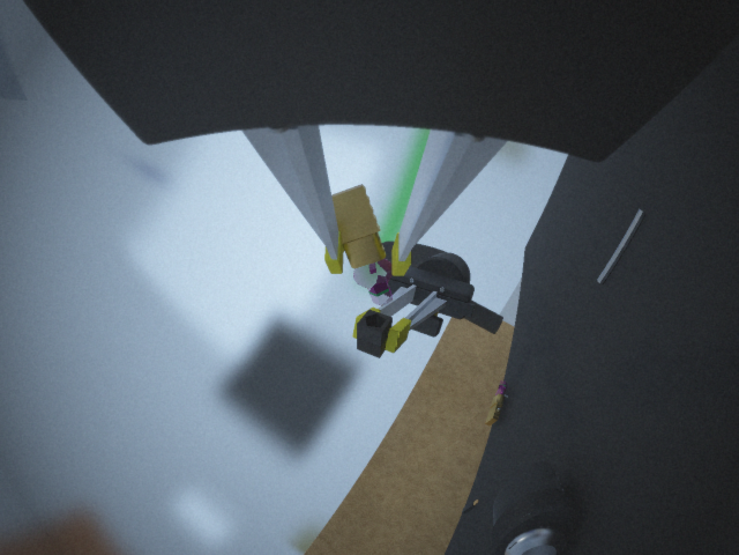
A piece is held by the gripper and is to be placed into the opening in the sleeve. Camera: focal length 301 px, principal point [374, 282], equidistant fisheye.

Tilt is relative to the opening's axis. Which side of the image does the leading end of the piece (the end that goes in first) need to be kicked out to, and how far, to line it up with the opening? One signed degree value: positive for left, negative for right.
21°
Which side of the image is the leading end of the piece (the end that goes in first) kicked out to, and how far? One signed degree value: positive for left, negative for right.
-21°
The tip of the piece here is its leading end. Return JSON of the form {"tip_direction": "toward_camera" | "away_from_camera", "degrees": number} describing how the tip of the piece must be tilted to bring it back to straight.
{"tip_direction": "away_from_camera", "degrees": 4}
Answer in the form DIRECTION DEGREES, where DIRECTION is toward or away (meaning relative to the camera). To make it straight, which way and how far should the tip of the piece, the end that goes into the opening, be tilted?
away 4
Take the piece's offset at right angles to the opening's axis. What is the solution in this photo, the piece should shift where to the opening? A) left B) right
A
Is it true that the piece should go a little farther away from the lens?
No
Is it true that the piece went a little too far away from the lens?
Yes
